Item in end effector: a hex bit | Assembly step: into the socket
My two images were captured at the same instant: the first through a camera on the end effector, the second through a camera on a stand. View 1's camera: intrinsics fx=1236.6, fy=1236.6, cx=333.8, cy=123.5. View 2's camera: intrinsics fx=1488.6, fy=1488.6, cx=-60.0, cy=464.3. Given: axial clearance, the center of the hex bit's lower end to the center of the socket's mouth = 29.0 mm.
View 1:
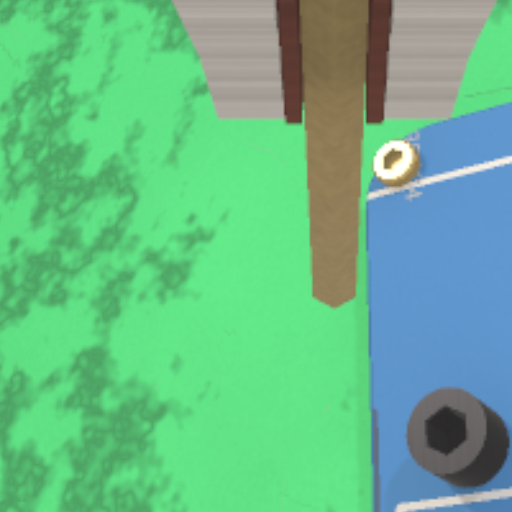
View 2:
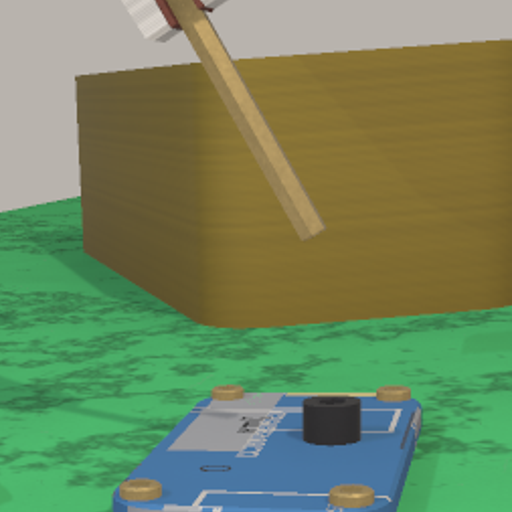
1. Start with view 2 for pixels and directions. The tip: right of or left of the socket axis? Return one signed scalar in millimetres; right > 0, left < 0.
-2.4
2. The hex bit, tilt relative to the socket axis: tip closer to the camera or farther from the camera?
closer
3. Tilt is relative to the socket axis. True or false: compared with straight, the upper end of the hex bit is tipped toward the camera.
False
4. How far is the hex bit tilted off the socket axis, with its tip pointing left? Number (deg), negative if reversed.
-27.8
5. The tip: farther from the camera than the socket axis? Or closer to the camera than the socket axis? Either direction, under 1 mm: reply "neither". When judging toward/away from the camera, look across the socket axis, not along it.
closer
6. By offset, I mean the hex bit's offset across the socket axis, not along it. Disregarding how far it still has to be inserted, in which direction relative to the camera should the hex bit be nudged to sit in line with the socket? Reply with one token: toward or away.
away
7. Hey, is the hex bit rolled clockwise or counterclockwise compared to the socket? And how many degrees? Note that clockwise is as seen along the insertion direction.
1.2° clockwise
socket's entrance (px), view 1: [445, 430]
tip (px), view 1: [334, 286]
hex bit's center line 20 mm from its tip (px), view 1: [334, 198]
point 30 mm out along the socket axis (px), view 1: [313, 345]
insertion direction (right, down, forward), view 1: [0.48, 0.45, 0.76]
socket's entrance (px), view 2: [331, 401]
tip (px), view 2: [314, 235]
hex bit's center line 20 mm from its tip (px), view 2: [255, 129]
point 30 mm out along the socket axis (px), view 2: [329, 224]
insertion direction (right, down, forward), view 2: [0.07, 0.97, 0.24]
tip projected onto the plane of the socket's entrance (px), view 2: [316, 408]
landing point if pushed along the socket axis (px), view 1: [456, 376]
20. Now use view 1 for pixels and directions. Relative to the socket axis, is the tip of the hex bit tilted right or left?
left
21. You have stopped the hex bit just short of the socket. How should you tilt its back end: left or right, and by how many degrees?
Left, 28.5°
